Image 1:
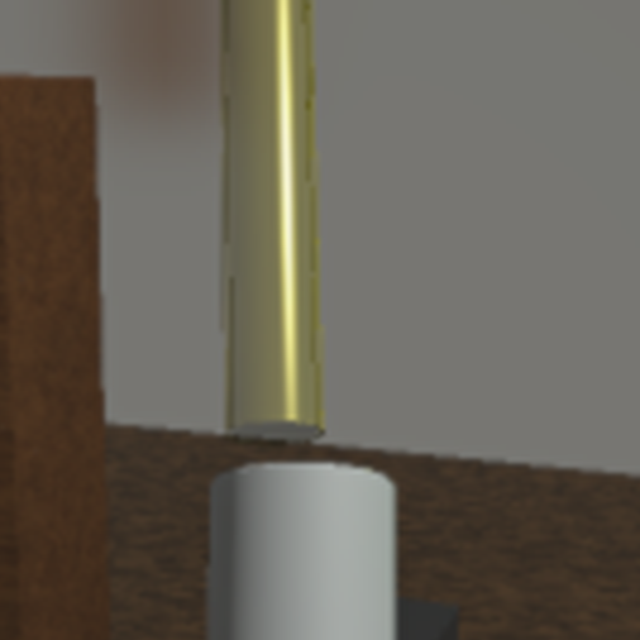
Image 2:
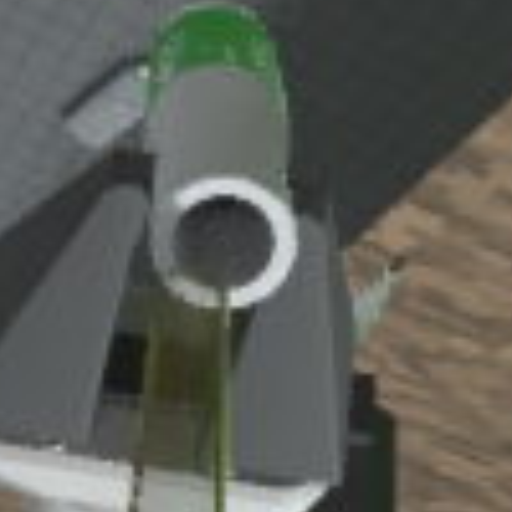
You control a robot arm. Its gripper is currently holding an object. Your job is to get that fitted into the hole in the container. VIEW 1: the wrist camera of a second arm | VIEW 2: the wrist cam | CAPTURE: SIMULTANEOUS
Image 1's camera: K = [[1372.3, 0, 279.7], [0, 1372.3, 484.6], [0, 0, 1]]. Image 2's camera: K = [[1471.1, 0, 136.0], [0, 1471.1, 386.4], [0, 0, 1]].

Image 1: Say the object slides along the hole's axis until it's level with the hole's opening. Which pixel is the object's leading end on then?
(273, 467)
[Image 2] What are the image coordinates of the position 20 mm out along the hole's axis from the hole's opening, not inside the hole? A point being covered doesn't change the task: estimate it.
(227, 309)
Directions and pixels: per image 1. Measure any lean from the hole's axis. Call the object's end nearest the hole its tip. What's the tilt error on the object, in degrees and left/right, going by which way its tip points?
2° right
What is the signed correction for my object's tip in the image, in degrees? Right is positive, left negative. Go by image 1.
-2°
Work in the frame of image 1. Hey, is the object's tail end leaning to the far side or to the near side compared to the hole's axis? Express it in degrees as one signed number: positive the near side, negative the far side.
0
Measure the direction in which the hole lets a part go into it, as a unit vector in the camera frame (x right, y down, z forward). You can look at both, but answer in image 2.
[0.03, -0.48, 0.87]
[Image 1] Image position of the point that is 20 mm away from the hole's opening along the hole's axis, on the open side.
(304, 305)
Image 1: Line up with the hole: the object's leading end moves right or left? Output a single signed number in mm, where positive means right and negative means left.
3.0
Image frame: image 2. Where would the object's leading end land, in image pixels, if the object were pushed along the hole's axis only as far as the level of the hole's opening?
(191, 288)
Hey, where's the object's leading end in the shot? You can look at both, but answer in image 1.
(274, 433)
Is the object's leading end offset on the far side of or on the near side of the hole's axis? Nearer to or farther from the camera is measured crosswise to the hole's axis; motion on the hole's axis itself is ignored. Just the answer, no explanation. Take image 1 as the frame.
Near side
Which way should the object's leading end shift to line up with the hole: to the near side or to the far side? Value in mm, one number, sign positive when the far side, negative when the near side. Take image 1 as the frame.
7.2
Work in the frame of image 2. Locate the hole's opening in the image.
(223, 243)
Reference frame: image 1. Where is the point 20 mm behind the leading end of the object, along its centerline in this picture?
(270, 248)
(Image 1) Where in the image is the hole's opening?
(302, 483)
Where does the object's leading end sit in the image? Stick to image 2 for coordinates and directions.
(191, 299)
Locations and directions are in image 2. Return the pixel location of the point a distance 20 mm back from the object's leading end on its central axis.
(186, 370)
